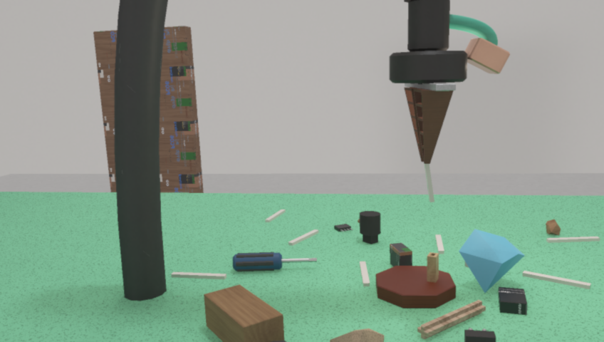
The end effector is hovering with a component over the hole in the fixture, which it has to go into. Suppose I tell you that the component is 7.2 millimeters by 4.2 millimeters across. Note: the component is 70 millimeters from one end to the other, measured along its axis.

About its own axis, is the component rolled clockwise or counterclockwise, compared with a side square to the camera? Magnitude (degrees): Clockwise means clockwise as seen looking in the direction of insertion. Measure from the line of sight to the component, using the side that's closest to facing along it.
Hard to tell from this view: probably between 24° clockwise and 42° counterclockwise. A closer look or another angle would help.
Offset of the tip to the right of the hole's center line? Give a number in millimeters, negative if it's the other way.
-1
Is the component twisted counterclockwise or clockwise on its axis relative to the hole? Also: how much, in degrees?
Unclear from this view: somewhere between 22° clockwise and 44° counterclockwise. I'd look again from closer, or from another side.
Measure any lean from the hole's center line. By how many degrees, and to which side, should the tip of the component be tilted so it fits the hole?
8° to the left
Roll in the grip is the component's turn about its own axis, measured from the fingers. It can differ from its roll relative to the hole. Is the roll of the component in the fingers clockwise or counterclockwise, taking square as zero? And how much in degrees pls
Can't tell exactly from this view: somewhere between 13° clockwise and 53° counterclockwise. A closer look or another angle would help.
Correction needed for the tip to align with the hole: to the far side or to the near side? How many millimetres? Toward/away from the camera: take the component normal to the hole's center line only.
Can't tell exactly from this view: probably between 1 mm to the far side and 14 mm to the far side. A closer look or another angle would help.
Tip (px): x=431, y=201
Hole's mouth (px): x=432, y=254
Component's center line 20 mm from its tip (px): x=429, y=183
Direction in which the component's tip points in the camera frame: [0.18, 0.97, 0.18]
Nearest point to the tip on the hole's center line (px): x=433, y=200
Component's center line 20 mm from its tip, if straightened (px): x=431, y=182
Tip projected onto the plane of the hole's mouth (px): x=431, y=255
